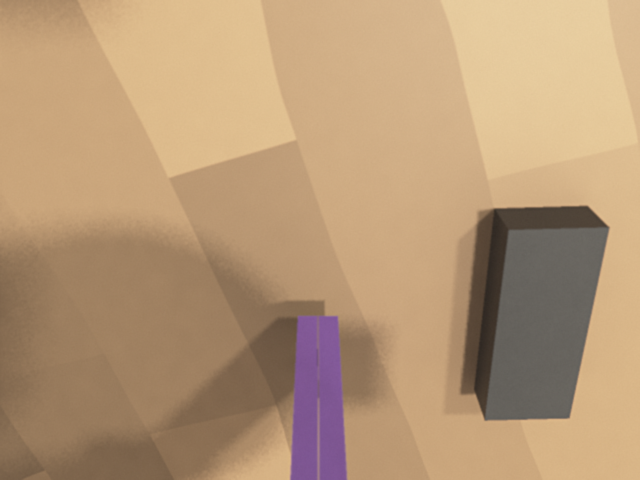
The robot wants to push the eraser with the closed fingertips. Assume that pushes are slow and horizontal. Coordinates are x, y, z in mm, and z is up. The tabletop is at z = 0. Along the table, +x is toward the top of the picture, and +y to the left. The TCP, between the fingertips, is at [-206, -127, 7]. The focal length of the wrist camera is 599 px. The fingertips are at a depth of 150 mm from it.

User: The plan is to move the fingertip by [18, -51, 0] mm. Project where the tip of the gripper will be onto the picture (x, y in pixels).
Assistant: [532, 281]

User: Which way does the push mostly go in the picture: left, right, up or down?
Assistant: right

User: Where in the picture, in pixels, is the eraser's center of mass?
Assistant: [533, 318]

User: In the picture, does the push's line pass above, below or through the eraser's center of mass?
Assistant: Above it

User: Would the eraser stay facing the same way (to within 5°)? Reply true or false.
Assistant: false

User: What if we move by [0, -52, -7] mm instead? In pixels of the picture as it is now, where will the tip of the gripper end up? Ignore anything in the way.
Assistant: [518, 326]

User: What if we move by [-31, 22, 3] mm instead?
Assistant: [236, 444]

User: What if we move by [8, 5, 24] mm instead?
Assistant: [293, 381]
